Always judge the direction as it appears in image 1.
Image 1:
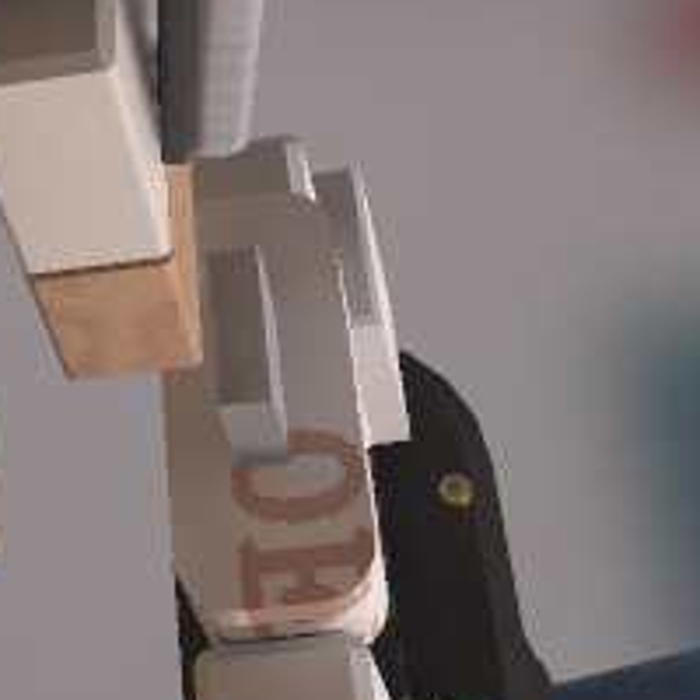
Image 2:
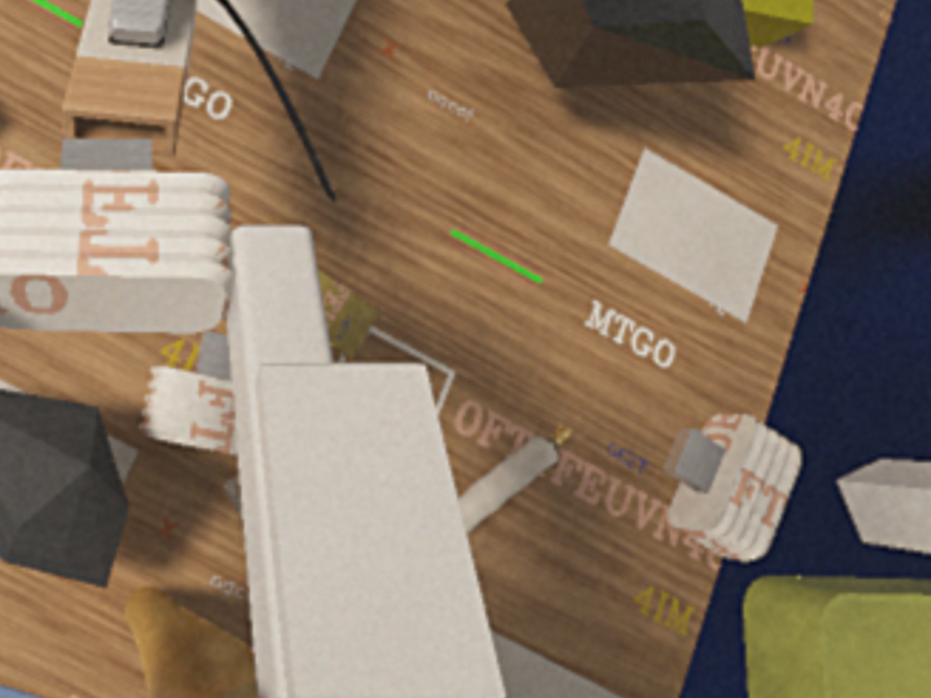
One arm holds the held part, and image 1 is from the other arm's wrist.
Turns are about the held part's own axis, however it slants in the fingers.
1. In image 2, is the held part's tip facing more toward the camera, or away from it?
away

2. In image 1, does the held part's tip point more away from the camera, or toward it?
toward
